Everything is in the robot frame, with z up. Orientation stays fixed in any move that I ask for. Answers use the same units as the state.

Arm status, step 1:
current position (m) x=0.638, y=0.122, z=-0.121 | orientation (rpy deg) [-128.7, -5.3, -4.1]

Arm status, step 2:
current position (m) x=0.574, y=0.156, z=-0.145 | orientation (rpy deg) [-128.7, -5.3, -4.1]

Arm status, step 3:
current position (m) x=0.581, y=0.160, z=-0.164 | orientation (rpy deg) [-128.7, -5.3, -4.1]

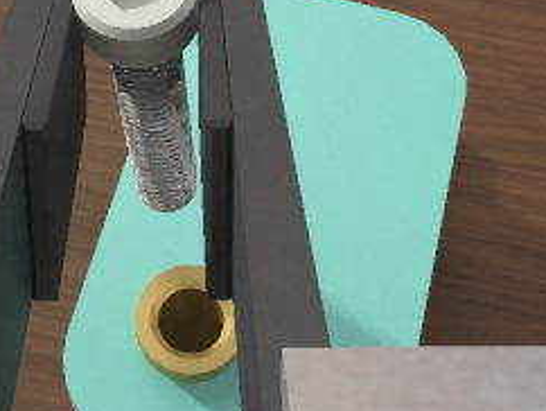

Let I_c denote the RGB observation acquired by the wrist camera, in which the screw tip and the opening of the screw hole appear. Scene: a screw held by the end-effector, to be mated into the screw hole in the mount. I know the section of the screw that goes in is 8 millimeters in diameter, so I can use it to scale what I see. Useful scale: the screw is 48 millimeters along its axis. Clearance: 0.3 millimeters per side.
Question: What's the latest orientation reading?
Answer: [-128.7, -5.3, -4.1]
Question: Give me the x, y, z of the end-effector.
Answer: x=0.581, y=0.160, z=-0.164
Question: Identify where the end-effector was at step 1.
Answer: x=0.638, y=0.122, z=-0.121
